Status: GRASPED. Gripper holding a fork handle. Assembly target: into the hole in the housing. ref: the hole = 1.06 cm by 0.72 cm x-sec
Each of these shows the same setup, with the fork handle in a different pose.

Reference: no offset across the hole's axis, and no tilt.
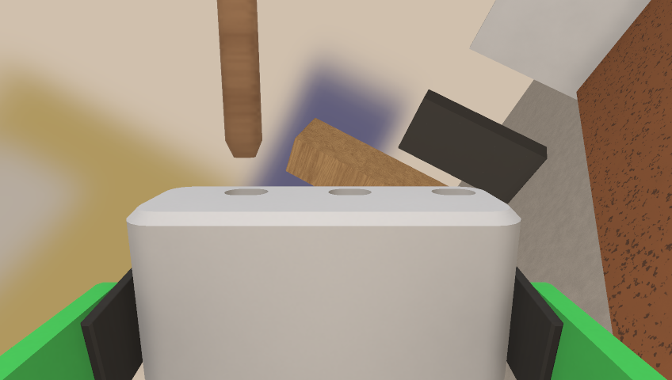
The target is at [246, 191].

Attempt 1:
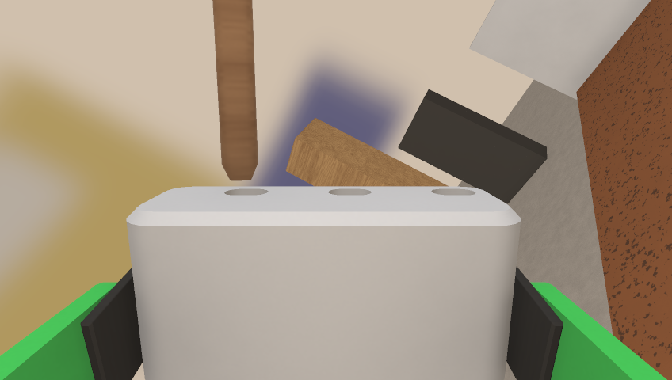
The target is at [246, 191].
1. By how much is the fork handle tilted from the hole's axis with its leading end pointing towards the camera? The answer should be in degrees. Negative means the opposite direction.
0
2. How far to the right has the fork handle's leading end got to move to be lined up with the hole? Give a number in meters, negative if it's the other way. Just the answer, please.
+0.001
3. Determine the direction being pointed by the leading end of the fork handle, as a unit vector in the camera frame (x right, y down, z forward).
[-0.01, 0.98, 0.22]

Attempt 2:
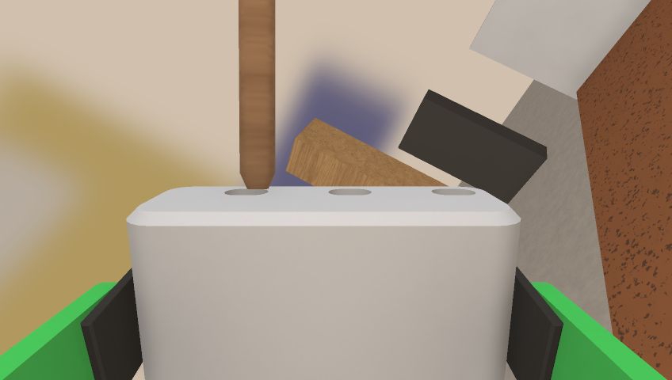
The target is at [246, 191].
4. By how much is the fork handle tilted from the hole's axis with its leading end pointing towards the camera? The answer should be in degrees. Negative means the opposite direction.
+8
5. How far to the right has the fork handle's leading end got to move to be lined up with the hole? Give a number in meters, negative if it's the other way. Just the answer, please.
-0.003
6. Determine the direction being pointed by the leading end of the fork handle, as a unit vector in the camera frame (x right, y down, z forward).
[-0.01, 1.00, 0.07]

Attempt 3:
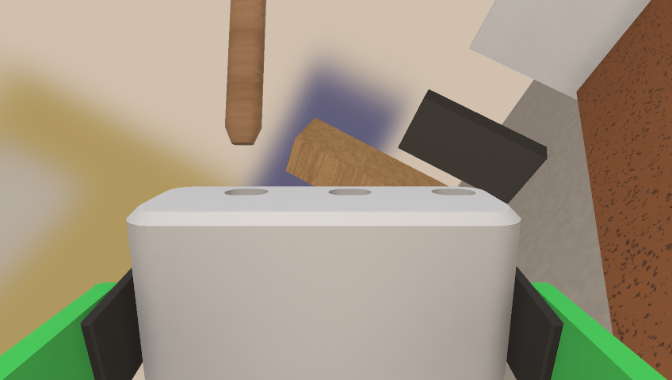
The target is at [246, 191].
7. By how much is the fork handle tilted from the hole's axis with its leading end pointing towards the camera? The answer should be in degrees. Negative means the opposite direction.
+18
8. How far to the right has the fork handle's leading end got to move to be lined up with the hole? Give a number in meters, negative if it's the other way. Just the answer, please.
0.000
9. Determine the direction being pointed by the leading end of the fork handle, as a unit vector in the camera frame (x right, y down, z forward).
[-0.01, 0.99, -0.11]

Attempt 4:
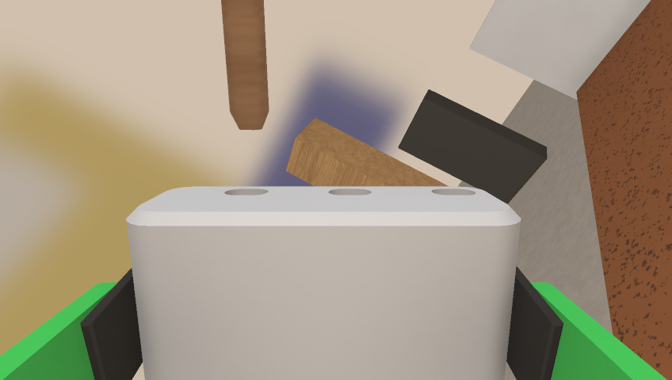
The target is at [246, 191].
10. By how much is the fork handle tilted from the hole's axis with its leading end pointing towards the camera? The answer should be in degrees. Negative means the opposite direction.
-6
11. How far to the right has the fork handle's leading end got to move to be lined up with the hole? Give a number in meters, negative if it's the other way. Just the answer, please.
-0.002
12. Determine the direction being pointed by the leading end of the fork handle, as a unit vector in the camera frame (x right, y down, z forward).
[0.00, 0.95, 0.32]

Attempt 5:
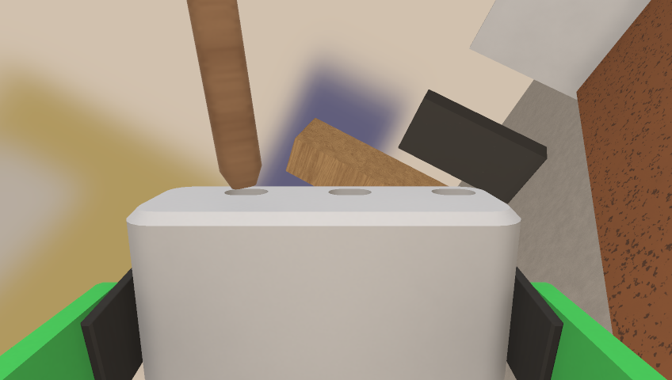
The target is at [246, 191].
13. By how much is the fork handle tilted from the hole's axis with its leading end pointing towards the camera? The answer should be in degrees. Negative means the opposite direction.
-7
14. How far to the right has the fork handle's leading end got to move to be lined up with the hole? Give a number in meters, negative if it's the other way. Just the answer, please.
0.000
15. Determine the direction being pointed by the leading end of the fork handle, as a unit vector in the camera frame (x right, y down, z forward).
[0.08, 0.93, 0.36]

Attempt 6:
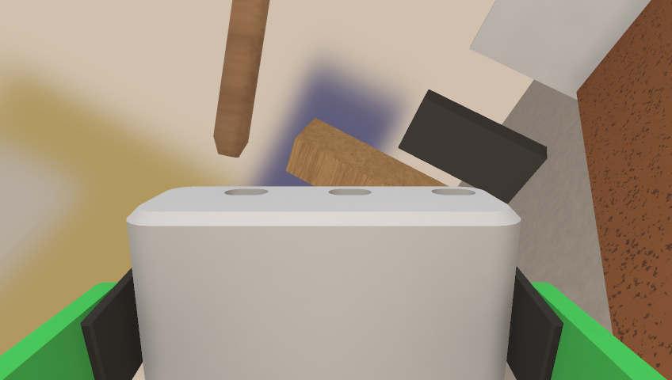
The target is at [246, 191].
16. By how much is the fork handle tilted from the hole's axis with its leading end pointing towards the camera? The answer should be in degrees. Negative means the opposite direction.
+2
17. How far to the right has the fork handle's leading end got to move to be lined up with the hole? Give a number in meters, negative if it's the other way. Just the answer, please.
+0.004
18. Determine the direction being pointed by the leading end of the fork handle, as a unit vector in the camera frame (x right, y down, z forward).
[-0.18, 0.97, 0.14]

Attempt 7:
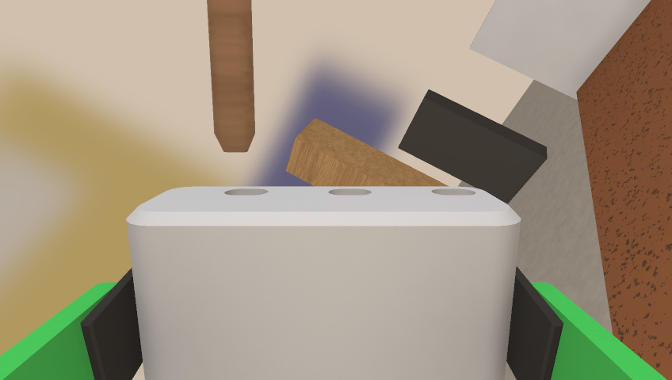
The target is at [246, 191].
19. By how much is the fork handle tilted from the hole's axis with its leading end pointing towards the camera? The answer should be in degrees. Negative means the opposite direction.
-3
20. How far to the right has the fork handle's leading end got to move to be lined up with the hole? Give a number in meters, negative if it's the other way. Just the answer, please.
+0.002
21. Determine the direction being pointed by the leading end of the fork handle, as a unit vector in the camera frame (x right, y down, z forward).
[-0.02, 0.97, 0.26]
